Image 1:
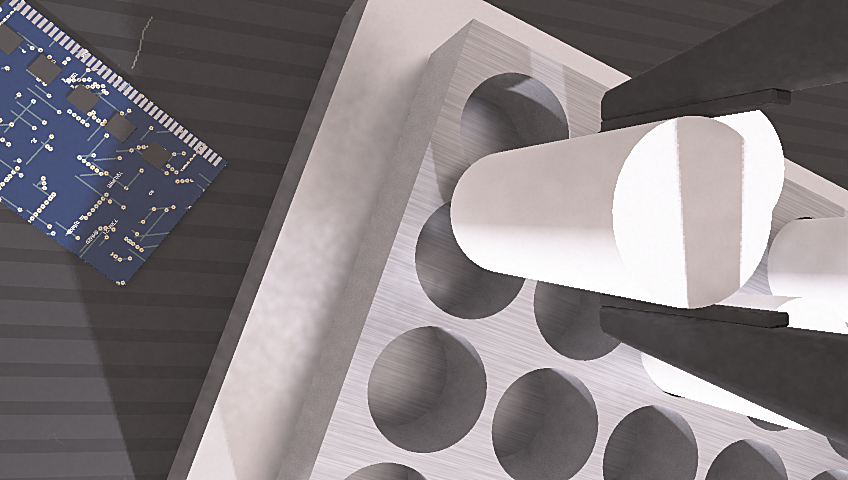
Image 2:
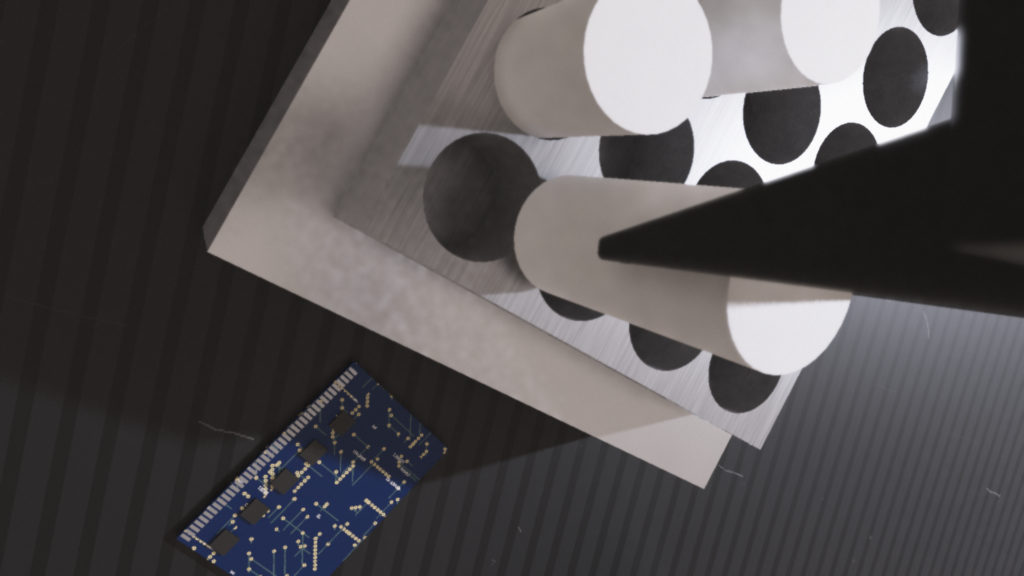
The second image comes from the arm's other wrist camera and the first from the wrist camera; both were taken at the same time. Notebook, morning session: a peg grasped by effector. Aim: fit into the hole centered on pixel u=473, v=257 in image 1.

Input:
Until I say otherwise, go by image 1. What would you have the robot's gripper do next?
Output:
Tilt the peg's rear end 3 degrees toward the top of the picture, pivoting on its leading end. Shift the peg 10.5 mm toward the bottom of the picture and 7.0 mm nearer to the camera. Then push it straight in.
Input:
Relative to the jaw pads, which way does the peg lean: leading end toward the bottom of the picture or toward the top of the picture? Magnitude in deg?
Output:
up, 1 degree
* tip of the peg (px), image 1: [506, 212]
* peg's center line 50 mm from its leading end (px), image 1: [630, 212]
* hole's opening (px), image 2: [587, 264]
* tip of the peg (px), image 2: [566, 235]
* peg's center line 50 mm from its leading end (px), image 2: [718, 269]
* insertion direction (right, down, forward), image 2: [-0.42, -0.18, 0.89]
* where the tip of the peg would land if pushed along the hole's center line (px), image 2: [555, 233]
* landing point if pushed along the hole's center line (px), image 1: [497, 213]
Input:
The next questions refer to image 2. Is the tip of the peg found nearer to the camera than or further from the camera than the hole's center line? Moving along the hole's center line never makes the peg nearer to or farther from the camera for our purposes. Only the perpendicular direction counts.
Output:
nearer
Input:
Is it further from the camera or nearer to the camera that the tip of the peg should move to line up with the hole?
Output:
further
